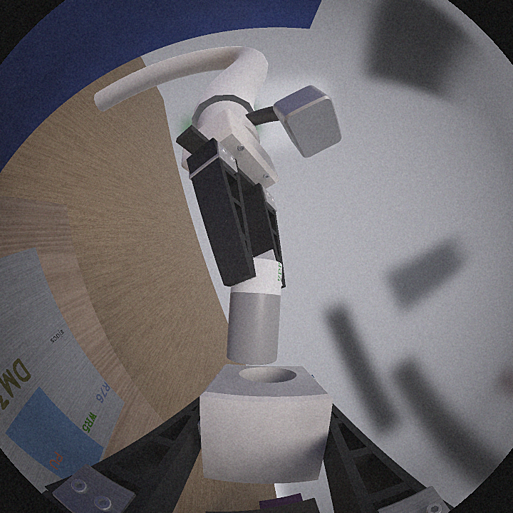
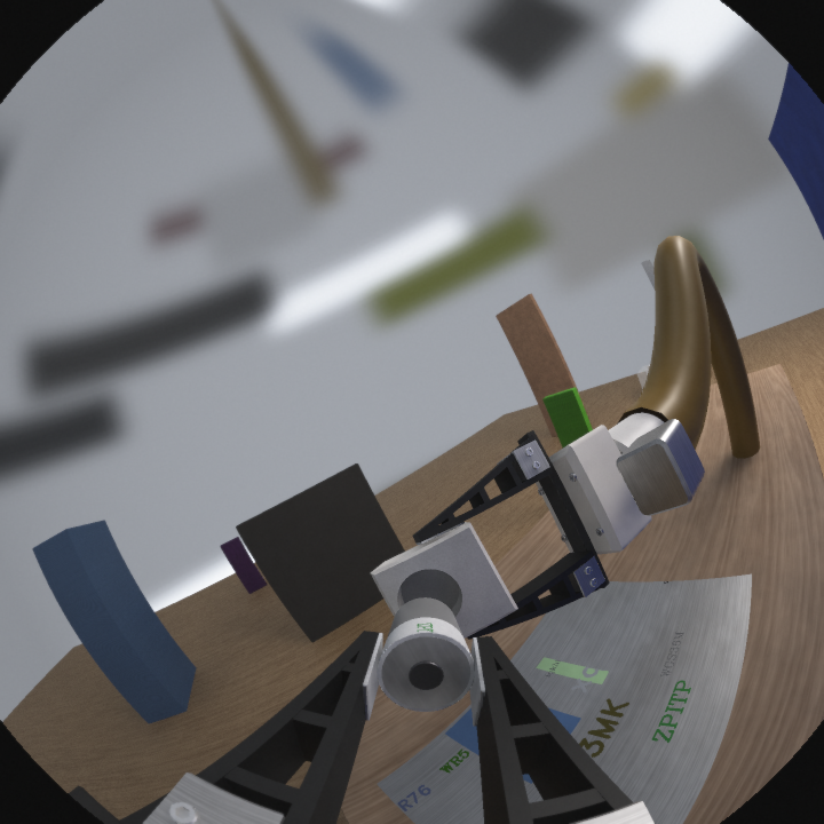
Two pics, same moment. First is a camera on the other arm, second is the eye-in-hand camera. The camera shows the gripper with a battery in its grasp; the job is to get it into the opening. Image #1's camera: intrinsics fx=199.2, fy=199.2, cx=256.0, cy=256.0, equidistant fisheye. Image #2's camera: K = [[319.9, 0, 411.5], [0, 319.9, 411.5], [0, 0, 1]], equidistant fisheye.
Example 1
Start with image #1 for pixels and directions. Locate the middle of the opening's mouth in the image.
(267, 374)
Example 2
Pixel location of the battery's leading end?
(251, 358)
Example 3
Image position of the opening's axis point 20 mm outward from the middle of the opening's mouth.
(269, 334)
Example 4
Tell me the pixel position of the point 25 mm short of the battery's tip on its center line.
(254, 311)
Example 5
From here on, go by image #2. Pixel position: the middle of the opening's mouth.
(429, 599)
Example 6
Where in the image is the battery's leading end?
(424, 626)
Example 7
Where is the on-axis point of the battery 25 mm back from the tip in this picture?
(425, 645)
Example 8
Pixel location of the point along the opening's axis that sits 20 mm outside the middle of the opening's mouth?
(428, 612)
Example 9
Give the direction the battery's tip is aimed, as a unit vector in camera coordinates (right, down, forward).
[0.03, 0.38, 0.93]
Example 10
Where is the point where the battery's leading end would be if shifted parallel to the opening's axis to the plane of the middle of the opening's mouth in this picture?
(424, 621)
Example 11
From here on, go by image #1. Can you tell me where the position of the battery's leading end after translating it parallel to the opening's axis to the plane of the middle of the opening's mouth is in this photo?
(251, 369)
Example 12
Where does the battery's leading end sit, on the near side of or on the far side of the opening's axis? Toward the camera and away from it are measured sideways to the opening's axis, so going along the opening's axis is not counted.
far side
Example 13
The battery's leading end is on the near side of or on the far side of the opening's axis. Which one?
far side
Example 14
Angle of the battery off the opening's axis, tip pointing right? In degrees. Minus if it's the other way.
-1.3
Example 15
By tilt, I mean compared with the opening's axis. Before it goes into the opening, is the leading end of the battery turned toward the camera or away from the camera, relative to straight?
away
